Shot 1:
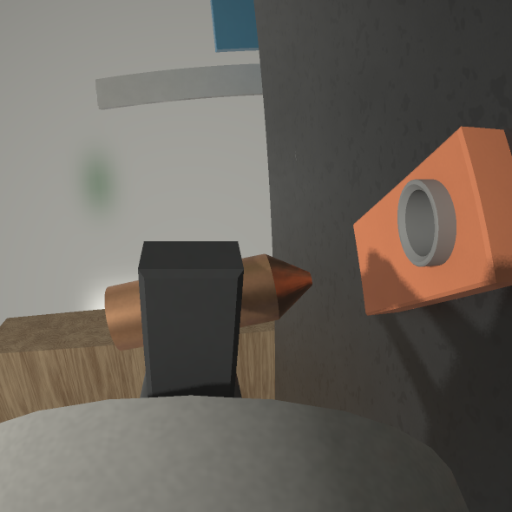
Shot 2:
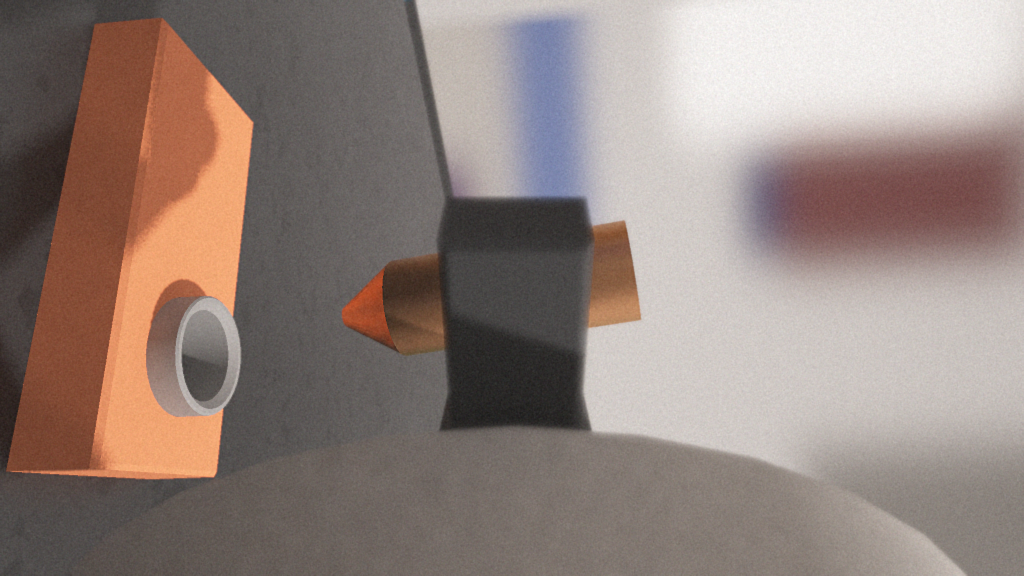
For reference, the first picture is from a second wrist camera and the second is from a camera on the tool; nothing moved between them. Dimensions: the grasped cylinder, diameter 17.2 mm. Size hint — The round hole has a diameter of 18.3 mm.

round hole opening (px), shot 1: (415, 223)
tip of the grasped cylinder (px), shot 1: (310, 278)
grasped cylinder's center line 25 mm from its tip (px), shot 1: (215, 298)
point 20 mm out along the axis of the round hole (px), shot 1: (348, 226)
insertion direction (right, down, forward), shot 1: [1.00, -0.09, -0.02]
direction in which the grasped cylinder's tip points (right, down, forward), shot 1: [0.98, -0.20, -0.09]
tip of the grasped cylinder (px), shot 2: (346, 317)
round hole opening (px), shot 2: (212, 355)
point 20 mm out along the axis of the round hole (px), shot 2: (309, 350)
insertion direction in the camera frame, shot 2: [-1.00, 0.06, 0.08]
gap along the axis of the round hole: 31.5 mm
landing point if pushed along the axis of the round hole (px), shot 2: (178, 326)
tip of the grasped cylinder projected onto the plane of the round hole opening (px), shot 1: (418, 269)
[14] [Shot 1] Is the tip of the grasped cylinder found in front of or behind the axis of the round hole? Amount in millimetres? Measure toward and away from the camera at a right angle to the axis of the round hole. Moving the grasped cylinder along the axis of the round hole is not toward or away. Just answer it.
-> 0.3 mm behind
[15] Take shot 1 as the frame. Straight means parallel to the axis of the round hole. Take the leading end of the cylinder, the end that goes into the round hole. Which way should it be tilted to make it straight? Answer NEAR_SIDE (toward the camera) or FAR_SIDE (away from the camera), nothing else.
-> FAR_SIDE
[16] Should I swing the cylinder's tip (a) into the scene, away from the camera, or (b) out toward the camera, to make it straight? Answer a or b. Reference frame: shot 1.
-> a
